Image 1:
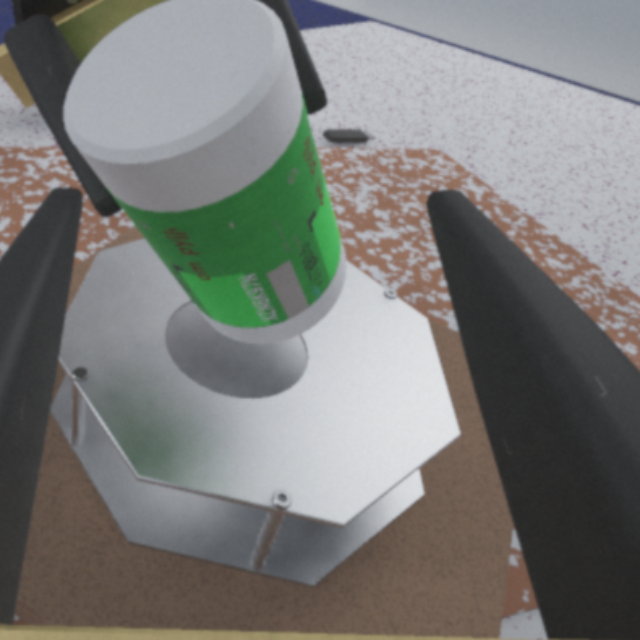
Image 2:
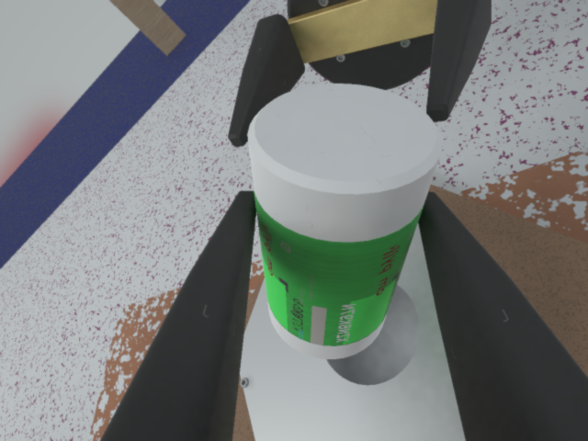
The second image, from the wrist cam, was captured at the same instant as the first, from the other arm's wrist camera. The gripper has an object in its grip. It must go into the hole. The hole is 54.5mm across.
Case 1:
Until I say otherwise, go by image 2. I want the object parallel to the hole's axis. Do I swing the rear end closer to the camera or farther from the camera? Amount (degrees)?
Farther, 20 degrees

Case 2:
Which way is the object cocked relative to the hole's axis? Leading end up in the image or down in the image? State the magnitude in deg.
Down, 29 degrees

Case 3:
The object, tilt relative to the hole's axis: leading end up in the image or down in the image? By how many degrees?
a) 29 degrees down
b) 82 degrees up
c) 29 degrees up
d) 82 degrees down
a

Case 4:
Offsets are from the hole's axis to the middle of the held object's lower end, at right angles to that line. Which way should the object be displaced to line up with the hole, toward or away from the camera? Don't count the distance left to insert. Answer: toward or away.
toward

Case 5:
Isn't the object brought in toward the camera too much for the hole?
No

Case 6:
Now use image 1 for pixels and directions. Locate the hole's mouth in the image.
(236, 341)

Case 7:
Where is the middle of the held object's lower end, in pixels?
(268, 274)

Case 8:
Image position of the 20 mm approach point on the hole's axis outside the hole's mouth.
(246, 300)

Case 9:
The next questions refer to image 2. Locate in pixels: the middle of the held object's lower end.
(326, 304)

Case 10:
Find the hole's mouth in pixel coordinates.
(365, 327)

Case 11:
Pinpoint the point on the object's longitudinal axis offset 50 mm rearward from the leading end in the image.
(333, 230)

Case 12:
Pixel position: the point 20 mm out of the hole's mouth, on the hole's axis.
(348, 317)

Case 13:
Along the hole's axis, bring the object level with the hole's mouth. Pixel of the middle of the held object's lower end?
(357, 322)

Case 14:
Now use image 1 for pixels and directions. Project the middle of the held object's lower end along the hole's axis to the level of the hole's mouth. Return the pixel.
(249, 346)

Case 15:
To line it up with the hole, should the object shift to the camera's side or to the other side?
the other side

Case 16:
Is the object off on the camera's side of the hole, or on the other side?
the camera's side

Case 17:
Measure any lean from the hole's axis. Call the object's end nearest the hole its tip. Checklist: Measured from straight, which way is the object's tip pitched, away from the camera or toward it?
The tip is pitched 28° away from the camera.

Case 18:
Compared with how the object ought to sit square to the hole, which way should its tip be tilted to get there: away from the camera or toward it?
Toward it
